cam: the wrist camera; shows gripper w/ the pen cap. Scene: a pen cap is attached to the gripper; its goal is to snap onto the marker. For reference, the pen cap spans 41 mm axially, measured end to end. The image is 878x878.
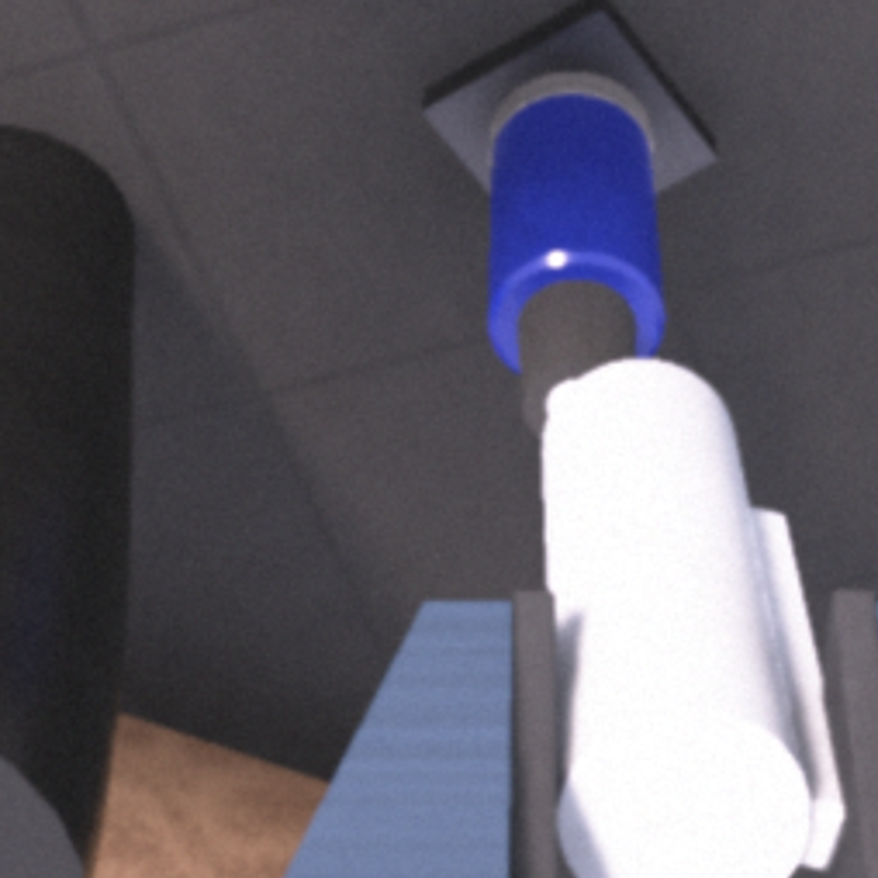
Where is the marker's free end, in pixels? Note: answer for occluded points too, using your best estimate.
(580, 461)
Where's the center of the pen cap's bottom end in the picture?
(638, 445)
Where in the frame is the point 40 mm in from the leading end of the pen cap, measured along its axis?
(682, 805)
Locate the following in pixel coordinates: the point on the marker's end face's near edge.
(580, 446)
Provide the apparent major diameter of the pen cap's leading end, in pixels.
191 px
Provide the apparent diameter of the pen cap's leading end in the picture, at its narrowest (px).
172 px
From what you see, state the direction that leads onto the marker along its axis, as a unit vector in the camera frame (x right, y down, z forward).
[-0.01, -0.46, 0.89]
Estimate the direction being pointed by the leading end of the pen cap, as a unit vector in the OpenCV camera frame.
[-0.02, -0.24, 0.97]
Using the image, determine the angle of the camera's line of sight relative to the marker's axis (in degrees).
42.3°
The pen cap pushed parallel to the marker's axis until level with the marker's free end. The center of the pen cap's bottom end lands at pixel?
(637, 429)
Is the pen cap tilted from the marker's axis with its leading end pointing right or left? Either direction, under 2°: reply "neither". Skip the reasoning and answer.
neither
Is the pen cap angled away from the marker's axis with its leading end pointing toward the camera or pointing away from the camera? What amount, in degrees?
Away, 13.4°
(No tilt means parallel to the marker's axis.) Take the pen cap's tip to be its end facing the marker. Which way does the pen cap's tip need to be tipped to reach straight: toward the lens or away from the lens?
Toward the lens, by 13.4°.
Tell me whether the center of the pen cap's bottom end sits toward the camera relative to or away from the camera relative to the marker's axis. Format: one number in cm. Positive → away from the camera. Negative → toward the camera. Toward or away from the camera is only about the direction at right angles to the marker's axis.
-0.28
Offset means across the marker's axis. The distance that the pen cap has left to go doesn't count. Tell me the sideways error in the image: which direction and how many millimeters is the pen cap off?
Right, 4.2 mm
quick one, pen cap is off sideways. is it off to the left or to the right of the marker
to the right
